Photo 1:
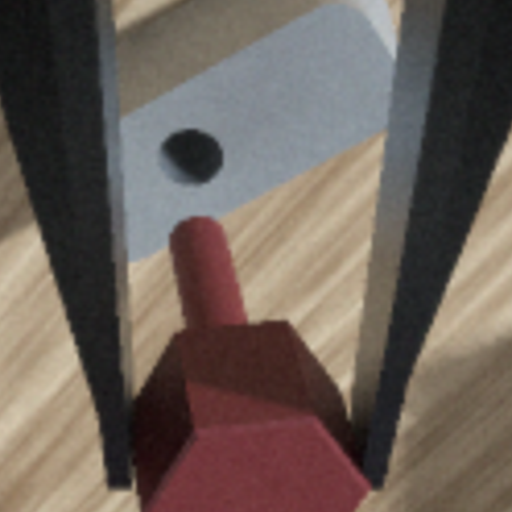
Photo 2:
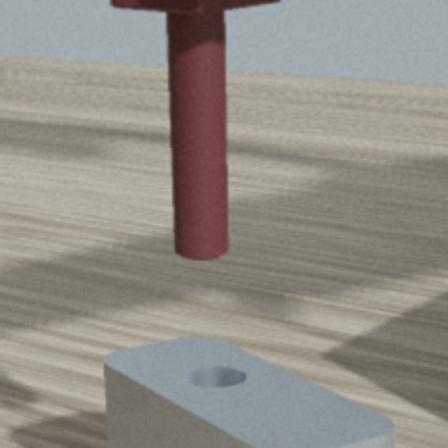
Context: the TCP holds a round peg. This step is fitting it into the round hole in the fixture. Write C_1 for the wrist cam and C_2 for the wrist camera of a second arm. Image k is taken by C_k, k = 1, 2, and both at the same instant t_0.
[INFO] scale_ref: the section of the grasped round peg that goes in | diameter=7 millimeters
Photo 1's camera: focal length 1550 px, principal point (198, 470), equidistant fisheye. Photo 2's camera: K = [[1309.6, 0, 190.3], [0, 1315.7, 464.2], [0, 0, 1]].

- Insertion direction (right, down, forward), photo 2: [0.02, 0.92, 0.39]
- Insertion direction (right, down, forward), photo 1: [0.00, -0.64, 0.76]
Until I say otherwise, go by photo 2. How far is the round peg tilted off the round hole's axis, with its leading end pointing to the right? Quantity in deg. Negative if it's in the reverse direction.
0
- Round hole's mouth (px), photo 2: (215, 377)
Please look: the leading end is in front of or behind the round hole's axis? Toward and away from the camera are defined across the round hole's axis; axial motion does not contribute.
In front
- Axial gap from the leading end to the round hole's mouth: 17.4 mm
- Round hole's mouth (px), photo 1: (190, 158)
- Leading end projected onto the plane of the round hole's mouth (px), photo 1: (197, 168)
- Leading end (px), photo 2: (201, 251)
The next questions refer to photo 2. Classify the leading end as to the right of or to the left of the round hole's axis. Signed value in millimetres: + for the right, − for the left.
-1.6
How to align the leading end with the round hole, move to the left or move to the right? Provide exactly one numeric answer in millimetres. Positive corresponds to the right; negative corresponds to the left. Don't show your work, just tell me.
1.6
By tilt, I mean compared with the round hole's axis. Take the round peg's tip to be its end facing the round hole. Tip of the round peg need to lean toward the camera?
Yes
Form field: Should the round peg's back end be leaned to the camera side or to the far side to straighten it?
The back end should be leaned 7° to the far side.
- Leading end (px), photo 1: (197, 239)
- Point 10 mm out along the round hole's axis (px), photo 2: (214, 305)
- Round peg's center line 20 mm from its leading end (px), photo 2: (197, 94)
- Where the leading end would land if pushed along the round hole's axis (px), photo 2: (203, 379)
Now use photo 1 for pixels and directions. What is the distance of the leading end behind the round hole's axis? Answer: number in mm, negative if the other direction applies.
1.6
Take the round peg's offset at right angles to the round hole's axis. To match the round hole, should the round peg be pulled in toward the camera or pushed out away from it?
Pulled in
